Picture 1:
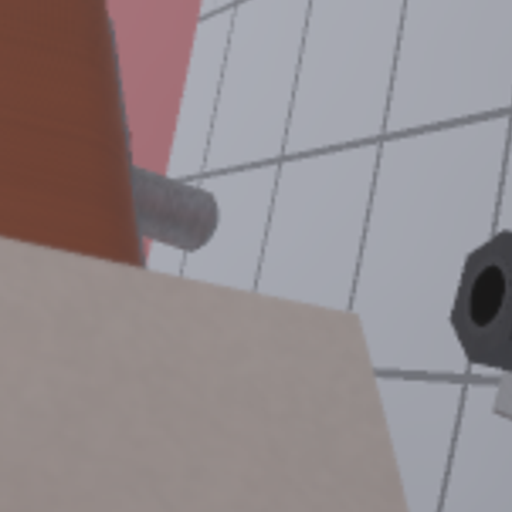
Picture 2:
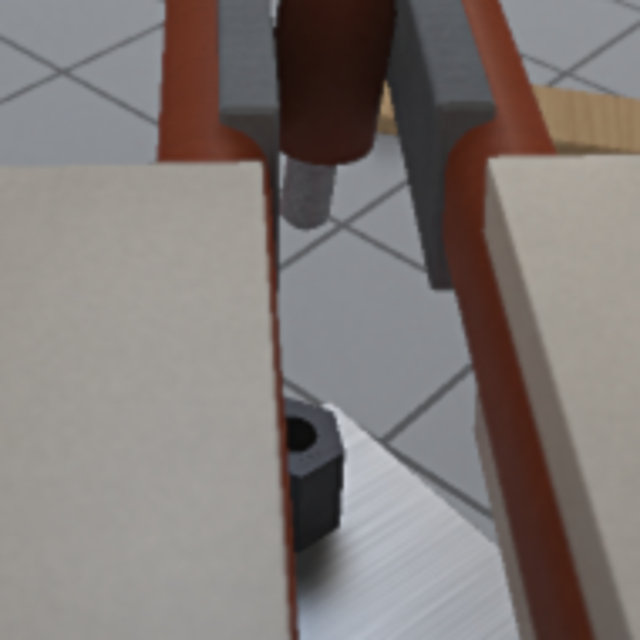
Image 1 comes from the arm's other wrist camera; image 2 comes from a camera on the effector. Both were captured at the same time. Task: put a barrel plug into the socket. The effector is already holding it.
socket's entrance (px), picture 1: (487, 295)
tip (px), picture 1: (207, 224)
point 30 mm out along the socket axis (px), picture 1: (201, 222)
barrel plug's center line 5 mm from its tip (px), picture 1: (157, 207)
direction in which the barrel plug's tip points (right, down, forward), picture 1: [0.91, 0.33, 0.25]
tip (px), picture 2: (302, 219)
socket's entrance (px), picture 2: (291, 434)
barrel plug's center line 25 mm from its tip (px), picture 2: (336, 15)
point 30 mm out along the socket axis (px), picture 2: (302, 214)
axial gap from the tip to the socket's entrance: 29 mm
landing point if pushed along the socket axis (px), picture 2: (291, 435)
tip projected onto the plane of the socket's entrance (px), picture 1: (487, 296)
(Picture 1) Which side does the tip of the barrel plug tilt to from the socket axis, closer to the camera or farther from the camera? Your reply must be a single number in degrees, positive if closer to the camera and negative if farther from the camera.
-3.5
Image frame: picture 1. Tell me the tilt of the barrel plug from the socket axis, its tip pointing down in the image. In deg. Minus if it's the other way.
4.2
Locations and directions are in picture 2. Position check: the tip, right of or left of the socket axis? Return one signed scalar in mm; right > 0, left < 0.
0
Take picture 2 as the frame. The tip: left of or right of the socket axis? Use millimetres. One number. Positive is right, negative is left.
0
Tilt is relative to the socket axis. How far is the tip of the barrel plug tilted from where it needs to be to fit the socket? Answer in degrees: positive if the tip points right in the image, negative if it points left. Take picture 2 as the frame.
-5.5°
